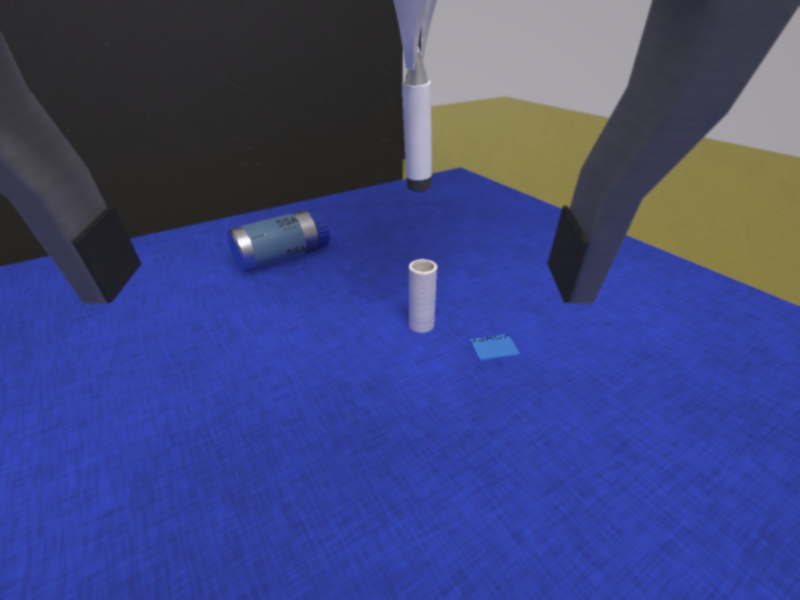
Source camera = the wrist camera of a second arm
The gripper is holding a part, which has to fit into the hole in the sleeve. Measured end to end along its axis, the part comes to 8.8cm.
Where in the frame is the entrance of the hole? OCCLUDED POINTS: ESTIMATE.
(423, 266)
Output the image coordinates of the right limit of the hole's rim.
(434, 266)
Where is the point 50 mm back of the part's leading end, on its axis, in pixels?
(417, 111)
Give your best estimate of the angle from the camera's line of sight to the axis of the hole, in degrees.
60 degrees
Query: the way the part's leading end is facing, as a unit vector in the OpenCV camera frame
[0.05, 0.78, 0.62]
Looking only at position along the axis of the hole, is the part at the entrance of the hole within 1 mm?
no
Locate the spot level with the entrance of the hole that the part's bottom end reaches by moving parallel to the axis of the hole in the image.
(417, 263)
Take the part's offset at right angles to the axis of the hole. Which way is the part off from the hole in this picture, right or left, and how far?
Left, 4.0 mm
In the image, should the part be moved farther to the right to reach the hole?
Yes
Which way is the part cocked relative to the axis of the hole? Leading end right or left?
right
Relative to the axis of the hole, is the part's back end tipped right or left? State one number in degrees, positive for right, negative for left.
-2
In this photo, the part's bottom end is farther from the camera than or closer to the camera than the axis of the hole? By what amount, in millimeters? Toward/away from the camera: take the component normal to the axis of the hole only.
farther, 4.1 mm
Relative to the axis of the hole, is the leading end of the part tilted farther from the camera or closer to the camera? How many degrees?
farther, 4 degrees
